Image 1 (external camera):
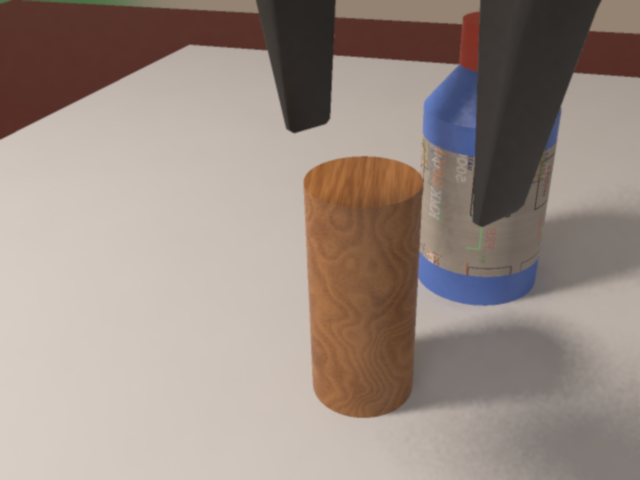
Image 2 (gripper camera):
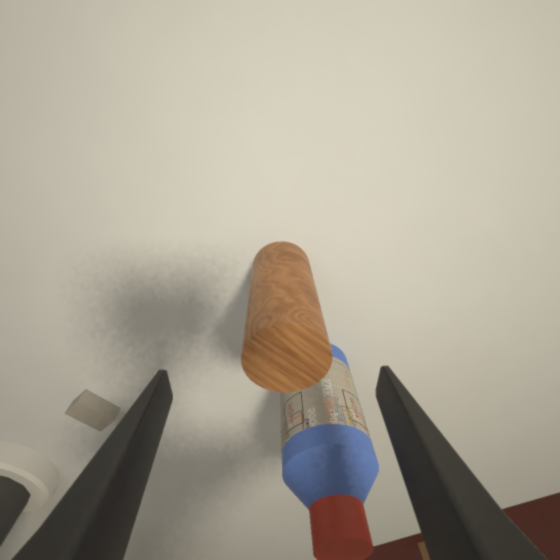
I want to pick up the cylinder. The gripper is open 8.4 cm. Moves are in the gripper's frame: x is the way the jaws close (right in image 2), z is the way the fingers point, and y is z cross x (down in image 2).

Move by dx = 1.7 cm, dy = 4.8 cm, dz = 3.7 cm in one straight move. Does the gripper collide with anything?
No.

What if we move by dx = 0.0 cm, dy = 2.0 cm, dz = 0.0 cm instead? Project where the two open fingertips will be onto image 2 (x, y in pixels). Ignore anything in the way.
[178, 415] and [370, 411]

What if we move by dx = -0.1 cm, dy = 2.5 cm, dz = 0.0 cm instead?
[177, 422] and [366, 418]

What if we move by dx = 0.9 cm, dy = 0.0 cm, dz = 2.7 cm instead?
[206, 338] and [379, 335]
